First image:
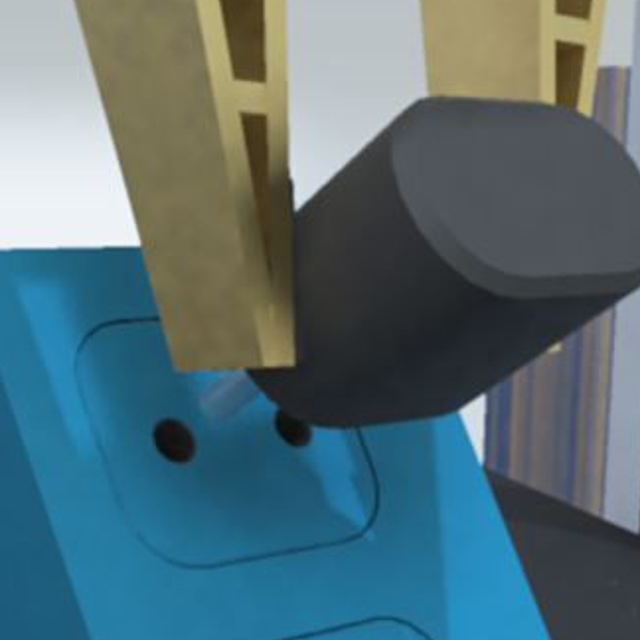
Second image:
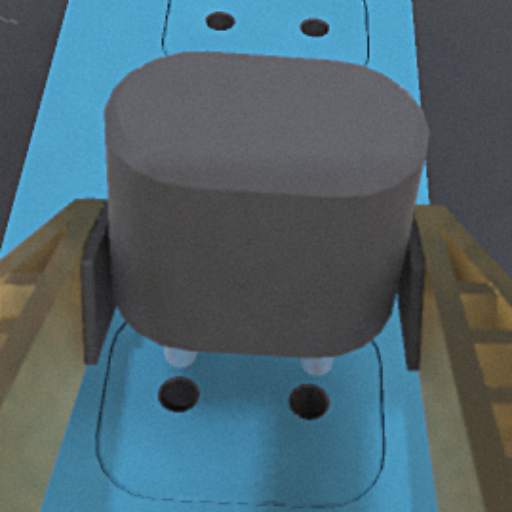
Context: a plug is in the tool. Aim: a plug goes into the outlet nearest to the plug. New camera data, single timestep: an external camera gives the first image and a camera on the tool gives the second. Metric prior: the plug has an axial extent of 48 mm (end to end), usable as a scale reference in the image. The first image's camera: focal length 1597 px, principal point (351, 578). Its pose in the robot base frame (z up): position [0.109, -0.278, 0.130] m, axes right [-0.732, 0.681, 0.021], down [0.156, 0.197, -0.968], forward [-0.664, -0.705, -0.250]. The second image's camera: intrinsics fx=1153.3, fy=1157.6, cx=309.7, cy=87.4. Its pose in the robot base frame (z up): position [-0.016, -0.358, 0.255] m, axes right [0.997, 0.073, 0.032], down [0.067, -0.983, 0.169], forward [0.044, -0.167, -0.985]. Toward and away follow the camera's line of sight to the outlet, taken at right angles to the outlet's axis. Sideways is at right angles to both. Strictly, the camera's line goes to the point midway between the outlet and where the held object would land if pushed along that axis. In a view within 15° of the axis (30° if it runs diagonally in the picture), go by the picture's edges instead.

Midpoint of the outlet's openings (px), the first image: (235, 433)
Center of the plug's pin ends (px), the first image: (276, 400)
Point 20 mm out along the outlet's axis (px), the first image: (328, 361)
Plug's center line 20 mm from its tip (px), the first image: (374, 322)
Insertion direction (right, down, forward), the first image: [-0.59, 0.35, 0.73]
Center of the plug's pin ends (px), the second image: (248, 360)
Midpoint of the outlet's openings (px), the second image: (244, 398)
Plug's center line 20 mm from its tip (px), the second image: (255, 269)
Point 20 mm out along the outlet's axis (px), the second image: (250, 313)
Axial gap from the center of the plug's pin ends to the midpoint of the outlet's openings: 9 mm
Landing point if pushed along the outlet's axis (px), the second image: (245, 398)
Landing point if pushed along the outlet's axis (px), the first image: (234, 433)

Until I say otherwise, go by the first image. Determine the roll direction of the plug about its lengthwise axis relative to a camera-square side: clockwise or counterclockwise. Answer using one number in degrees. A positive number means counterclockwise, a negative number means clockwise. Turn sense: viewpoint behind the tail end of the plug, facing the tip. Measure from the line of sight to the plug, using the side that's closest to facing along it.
-24

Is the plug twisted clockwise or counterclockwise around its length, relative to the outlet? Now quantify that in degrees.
0°
